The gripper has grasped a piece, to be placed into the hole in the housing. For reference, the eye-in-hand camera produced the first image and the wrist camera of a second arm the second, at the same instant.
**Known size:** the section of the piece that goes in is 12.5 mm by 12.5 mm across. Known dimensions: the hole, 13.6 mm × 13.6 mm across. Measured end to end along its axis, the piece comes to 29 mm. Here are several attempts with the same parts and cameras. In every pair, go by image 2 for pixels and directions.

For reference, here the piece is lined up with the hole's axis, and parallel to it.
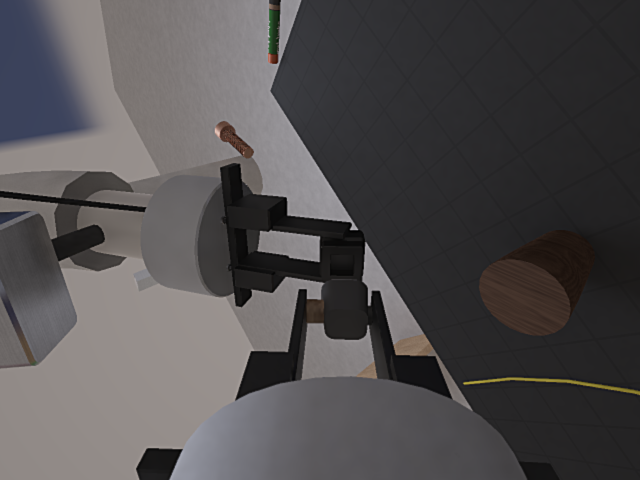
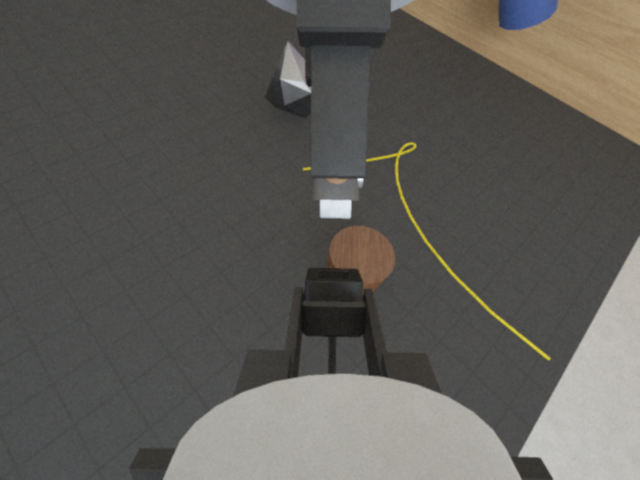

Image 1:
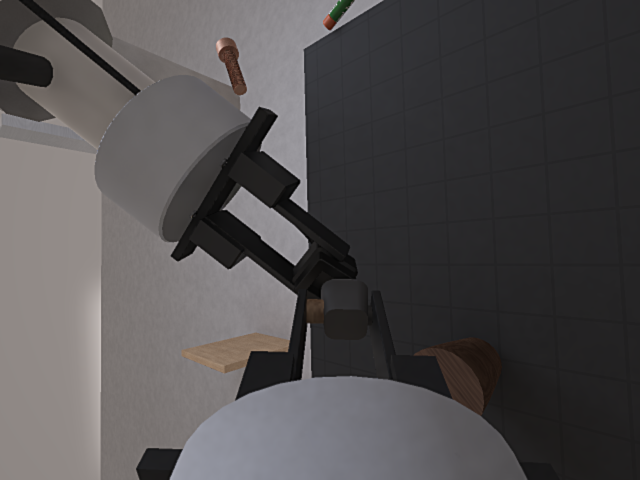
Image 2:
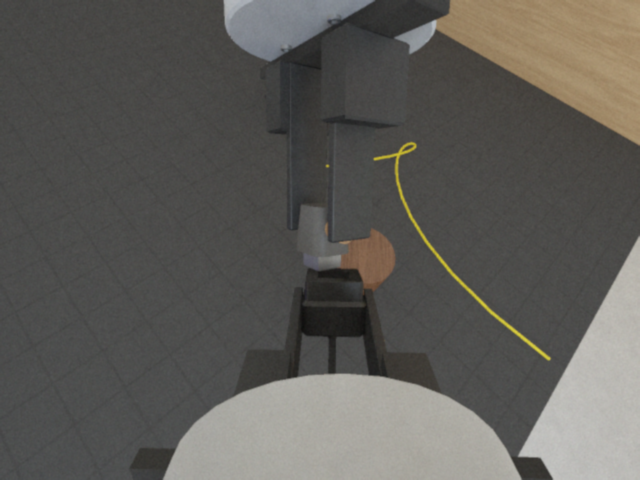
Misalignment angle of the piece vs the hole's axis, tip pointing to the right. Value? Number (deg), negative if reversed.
0

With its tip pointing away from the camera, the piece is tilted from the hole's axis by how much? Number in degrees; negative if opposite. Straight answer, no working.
3

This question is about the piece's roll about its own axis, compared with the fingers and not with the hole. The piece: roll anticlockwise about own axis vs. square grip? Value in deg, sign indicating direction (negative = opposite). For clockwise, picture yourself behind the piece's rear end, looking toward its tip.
0
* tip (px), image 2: [321, 266]
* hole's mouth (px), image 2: [333, 274]

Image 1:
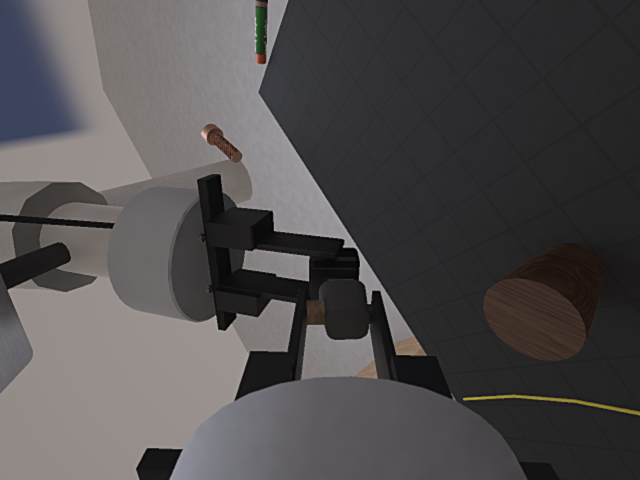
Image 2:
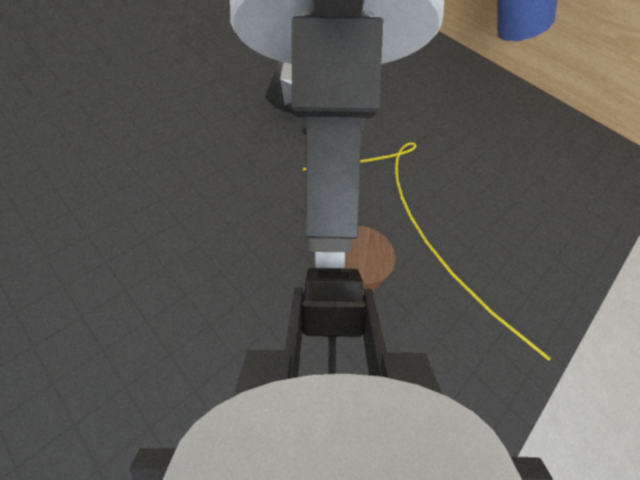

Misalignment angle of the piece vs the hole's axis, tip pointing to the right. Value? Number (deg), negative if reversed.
0

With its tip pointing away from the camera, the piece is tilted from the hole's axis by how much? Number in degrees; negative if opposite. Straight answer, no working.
-4

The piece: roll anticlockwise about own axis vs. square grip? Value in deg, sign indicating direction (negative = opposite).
0
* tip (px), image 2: [329, 265]
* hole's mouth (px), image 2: [333, 274]

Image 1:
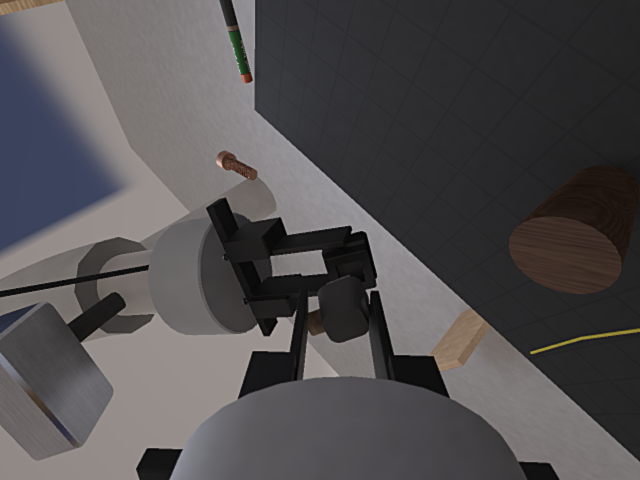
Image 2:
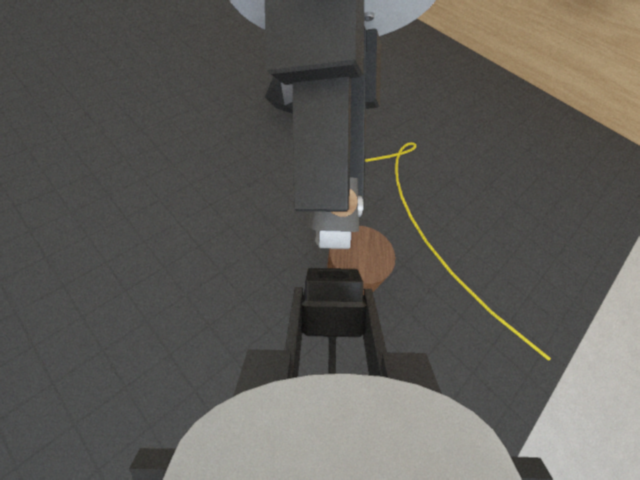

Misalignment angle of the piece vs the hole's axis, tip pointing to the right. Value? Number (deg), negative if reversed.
-2

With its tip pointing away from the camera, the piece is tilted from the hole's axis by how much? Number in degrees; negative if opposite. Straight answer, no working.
0

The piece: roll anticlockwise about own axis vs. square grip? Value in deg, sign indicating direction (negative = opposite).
25
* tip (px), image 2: [331, 245]
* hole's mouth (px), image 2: [333, 274]
